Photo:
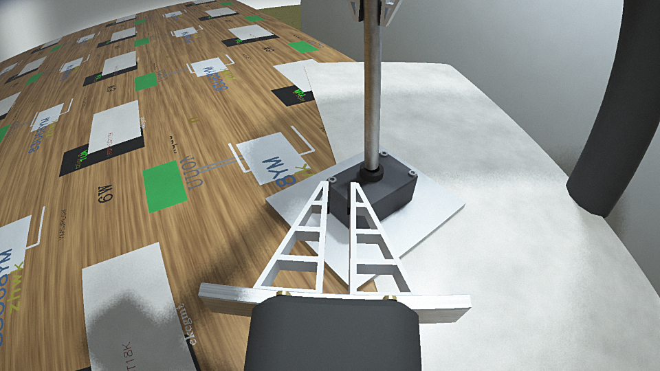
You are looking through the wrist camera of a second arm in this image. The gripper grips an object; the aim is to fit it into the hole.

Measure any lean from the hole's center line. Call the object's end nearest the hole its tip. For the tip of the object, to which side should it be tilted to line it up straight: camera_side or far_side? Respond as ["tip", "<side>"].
["tip", "camera_side"]
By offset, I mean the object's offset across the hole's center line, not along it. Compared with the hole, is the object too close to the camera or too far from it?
Too close
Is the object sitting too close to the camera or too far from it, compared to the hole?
Too close
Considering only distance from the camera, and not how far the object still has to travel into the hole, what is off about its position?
It is too close to the camera
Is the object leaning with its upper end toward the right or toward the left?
Its upper end is leaning toward the left.
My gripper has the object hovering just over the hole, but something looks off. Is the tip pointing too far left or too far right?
Too far right.
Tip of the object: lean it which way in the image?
Left
